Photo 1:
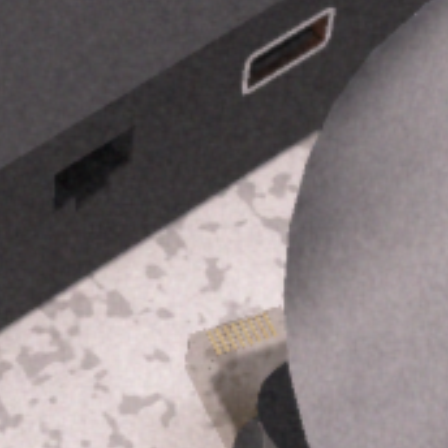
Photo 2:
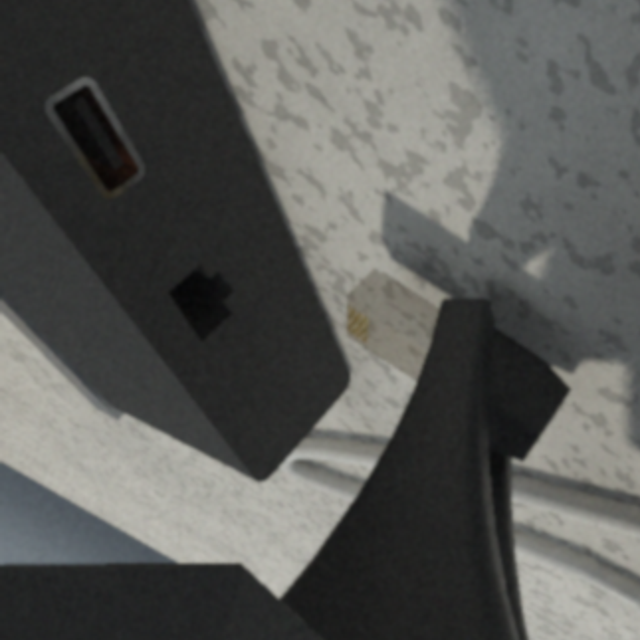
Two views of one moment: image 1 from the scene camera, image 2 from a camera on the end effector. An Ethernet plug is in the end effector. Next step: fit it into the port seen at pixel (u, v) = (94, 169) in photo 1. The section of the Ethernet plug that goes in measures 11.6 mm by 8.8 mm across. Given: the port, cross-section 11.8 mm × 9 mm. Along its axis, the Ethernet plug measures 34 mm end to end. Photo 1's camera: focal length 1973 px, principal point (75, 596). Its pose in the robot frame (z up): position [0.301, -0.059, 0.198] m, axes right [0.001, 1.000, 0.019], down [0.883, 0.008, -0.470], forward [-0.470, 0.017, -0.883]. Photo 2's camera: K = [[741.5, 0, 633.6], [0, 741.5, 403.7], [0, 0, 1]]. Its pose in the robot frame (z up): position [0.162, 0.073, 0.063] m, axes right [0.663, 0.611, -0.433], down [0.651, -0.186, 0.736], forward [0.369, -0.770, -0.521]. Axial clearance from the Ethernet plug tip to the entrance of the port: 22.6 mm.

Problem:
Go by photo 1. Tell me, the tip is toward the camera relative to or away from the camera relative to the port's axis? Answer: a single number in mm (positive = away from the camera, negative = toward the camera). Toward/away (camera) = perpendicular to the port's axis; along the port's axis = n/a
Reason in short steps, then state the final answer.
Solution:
Photo 1: tip at (232, 336), port at (94, 169)
Photo 2: tip at (359, 302), port at (201, 303)
Let g be the gap along the axis, d the offset away from photo 1's camera, and s the offset downward in photo 1
s ≈ 2.5 mm
In photo 1 it looks 24.7 mm out along the axis: 0.87 g + 0.49 d = 24.7
In photo 2 it looks -10.4 mm across the axis (down is positive): -1.0 d - 0.06 s = -10.4
Solving: g = 22.6 mm, d = 10.2 mm
Final answer: +10.2
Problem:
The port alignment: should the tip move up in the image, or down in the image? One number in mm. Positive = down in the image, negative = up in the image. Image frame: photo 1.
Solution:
-2.5
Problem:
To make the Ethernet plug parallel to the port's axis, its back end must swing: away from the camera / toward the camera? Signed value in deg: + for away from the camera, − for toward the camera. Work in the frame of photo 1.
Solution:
+9
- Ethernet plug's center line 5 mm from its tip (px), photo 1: (249, 369)
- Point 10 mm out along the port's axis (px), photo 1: (149, 223)
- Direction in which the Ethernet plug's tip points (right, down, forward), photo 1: [-0.36, -0.82, 0.45]
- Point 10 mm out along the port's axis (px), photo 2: (253, 327)
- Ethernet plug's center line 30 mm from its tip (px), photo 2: (523, 410)
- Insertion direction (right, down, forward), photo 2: [-0.90, -0.39, 0.19]
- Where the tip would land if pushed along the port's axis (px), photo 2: (241, 250)
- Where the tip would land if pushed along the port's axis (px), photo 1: (109, 214)
